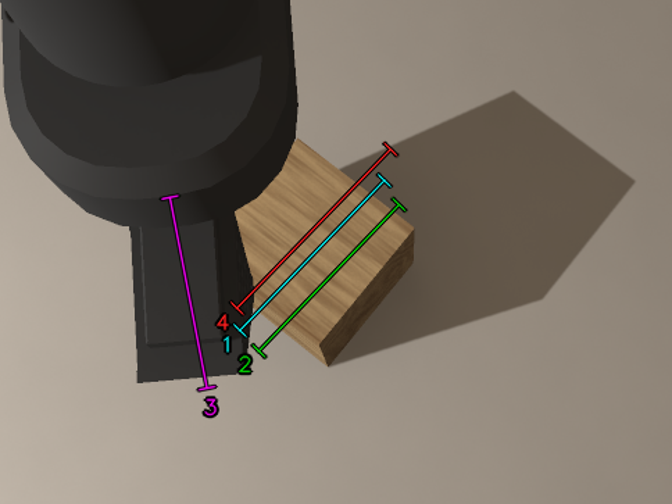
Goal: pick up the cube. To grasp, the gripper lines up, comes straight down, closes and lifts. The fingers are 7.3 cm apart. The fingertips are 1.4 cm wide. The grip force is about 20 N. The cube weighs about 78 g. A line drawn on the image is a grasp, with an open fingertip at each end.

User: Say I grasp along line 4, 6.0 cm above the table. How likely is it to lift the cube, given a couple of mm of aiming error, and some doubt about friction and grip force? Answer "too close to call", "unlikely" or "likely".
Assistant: unlikely
